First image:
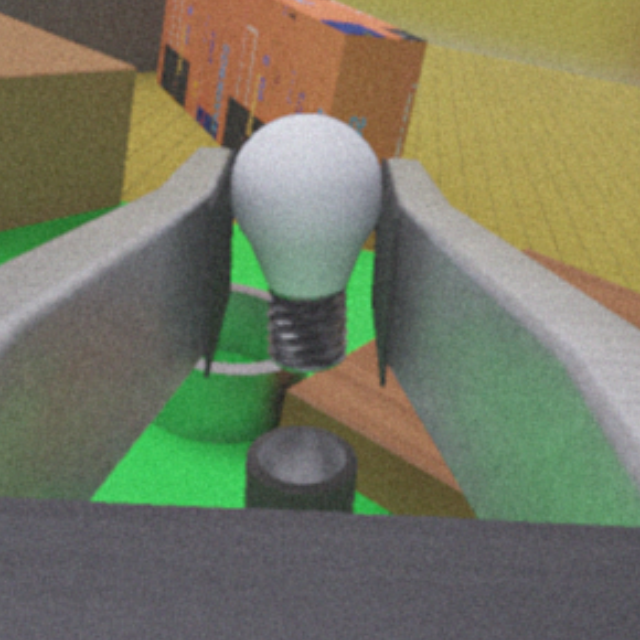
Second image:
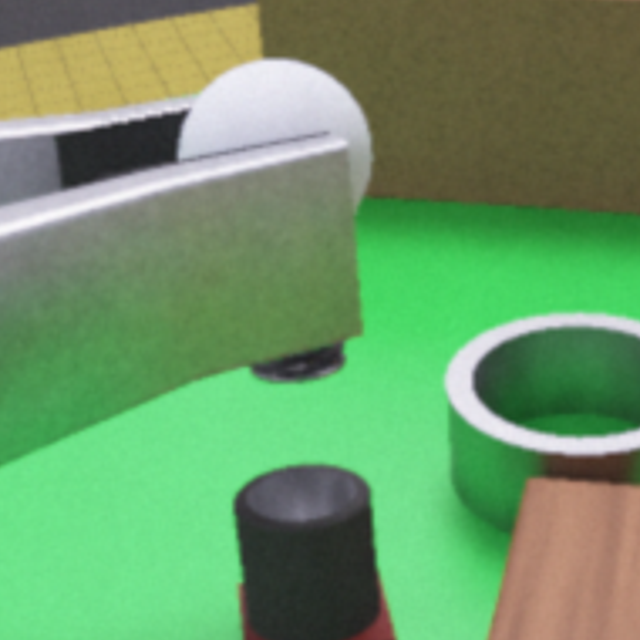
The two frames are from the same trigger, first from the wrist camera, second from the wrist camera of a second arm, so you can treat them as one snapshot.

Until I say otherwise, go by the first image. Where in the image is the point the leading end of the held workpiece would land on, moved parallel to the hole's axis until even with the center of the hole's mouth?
(302, 451)
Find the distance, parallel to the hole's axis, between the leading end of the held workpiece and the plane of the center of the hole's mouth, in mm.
16 mm
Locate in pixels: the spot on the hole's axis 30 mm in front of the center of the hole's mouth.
(313, 273)
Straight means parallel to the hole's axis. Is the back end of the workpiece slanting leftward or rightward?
It slants leftward.
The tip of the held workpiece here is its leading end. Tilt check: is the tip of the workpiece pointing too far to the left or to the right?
right
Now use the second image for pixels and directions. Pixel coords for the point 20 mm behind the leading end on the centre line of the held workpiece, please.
(280, 202)
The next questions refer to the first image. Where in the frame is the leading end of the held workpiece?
(308, 355)
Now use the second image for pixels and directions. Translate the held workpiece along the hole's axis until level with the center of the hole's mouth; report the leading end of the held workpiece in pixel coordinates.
(310, 491)
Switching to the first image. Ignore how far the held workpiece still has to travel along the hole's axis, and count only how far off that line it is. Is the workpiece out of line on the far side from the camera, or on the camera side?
On the far side from the camera, 1 mm.
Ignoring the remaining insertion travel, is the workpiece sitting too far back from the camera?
Yes.
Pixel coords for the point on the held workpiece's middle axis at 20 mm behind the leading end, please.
(307, 227)
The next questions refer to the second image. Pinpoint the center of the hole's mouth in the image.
(301, 493)
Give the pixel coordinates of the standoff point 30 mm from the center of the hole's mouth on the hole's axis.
(276, 261)
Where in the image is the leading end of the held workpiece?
(298, 368)
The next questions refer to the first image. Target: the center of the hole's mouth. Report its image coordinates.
(302, 456)
